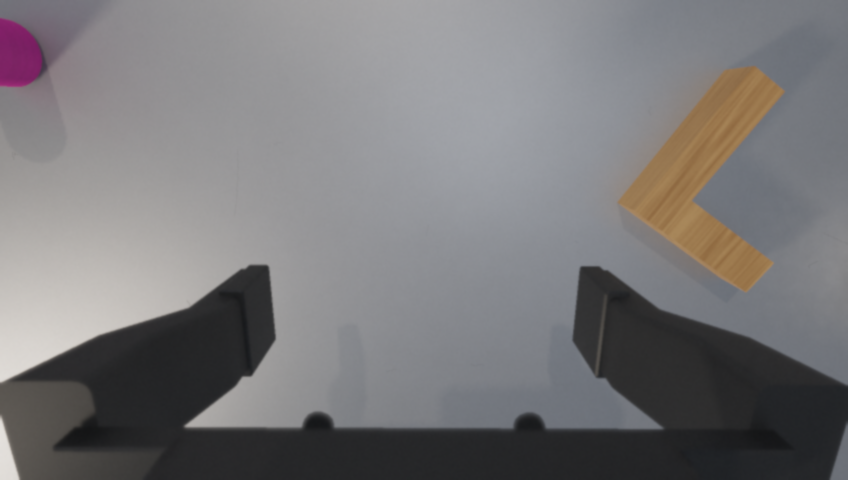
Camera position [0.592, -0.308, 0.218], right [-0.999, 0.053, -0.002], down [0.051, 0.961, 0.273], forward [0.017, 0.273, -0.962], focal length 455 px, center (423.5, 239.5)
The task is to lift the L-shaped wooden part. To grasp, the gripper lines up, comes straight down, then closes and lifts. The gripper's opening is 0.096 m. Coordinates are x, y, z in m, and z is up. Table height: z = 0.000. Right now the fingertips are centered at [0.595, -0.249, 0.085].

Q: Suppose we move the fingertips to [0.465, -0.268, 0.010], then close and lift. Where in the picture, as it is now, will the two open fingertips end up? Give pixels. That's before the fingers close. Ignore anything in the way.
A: [602, 184] and [811, 185]

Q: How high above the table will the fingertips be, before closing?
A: 0.010 m

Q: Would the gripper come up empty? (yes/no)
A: no
